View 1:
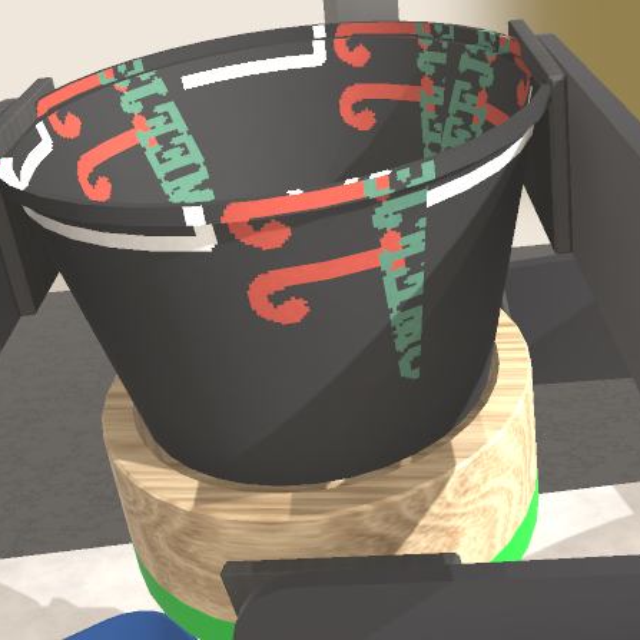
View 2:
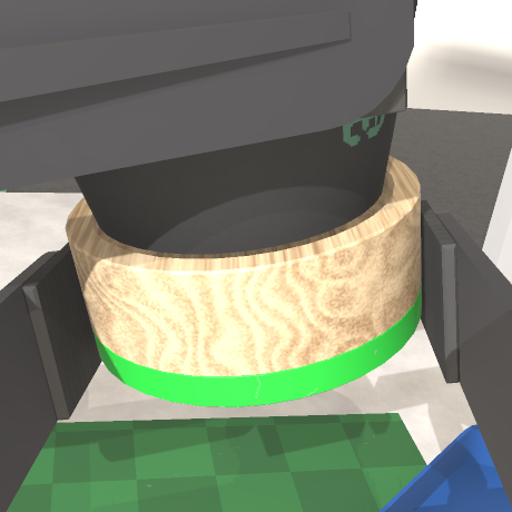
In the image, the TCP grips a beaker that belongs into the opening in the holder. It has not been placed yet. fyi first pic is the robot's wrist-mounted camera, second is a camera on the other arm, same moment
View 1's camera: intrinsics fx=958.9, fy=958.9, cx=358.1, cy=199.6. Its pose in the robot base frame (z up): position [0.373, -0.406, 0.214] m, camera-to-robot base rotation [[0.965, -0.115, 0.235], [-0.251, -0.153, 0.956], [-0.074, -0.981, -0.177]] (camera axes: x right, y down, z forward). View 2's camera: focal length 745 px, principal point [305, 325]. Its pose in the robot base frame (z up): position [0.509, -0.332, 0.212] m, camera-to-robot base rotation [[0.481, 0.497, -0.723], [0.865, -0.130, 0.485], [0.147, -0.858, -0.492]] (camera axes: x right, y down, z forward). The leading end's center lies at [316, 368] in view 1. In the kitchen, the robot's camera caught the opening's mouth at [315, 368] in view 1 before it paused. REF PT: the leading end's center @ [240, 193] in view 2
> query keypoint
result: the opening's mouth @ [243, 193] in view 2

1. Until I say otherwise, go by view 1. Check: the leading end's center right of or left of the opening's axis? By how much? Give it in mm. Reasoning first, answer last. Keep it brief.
Leading end at [316, 368], opening at [315, 368]
Gap along the axis ≈ 0.2 mm
Pushed straight in, it lands at [316, 369]
Its miss has a component of 0.8 px right
Scale that way ≈ 6.89 px/mm
Offset = 0.8 / 6.89 = 0.1 mm
Answer: Right, 0.1 mm
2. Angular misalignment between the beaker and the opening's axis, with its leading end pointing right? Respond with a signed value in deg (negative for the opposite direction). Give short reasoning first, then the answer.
Leading end at [316, 368]
30 mm back along its center line: [285, 178]
If it were straight, that would be at [285, 179]
The difference has a component of 0.0 px left
At about 7.55 px/mm, that's 0.0 / 7.55 = 0.0 mm
Its tail end leans asin(0.0 / 30) = 0° that way
Answer: 0
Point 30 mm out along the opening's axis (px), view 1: [284, 179]
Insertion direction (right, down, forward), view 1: [0.12, 0.91, 0.40]
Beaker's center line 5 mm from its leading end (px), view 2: [236, 165]
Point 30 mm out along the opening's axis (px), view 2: [217, 11]
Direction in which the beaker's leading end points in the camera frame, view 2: [0.09, 0.86, 0.50]
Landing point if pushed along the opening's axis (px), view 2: [240, 194]
